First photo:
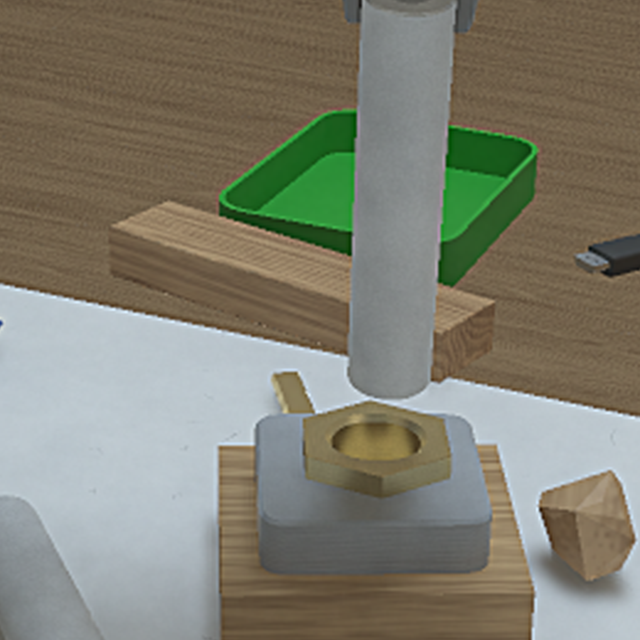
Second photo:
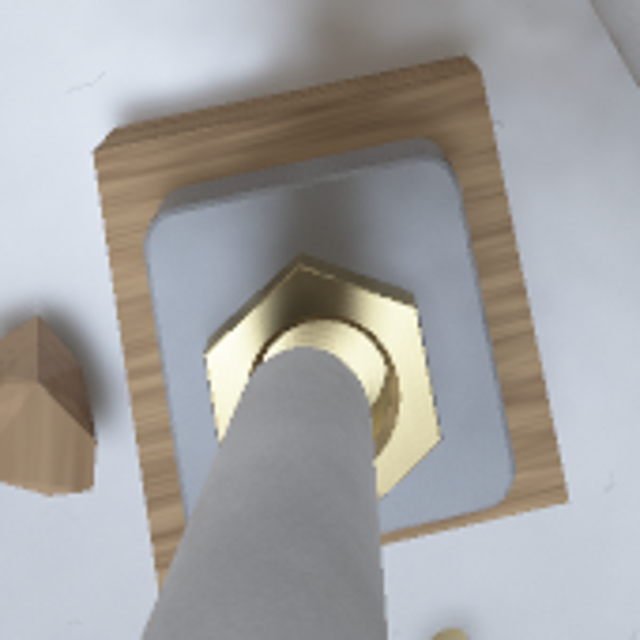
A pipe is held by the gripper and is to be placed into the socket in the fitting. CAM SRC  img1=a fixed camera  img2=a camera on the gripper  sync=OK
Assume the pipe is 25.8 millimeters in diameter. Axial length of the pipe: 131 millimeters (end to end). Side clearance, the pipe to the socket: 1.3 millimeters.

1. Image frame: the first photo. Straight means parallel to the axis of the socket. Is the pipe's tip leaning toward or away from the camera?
It's leaning away from the camera.
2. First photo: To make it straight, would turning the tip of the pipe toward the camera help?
Yes
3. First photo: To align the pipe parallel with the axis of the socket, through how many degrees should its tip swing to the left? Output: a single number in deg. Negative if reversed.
-1
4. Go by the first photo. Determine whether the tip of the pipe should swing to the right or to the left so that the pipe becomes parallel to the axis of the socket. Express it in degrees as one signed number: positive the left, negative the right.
-1
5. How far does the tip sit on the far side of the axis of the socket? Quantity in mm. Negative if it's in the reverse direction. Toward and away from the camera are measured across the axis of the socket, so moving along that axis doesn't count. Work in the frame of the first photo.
-6
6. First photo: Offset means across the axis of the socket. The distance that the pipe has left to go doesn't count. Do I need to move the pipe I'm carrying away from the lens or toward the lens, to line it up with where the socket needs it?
I need to move it away from the lens.
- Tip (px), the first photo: (389, 374)
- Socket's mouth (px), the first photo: (376, 436)
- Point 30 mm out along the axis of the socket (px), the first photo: (379, 350)
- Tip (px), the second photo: (303, 425)
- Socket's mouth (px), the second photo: (322, 397)
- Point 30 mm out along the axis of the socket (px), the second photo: (323, 475)
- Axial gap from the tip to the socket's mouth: 25 mm
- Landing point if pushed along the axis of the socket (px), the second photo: (304, 365)
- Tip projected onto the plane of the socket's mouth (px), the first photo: (386, 446)
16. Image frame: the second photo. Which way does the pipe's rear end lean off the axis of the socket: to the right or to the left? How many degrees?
2° left
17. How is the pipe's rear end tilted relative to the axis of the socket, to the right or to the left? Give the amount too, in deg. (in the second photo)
2° left
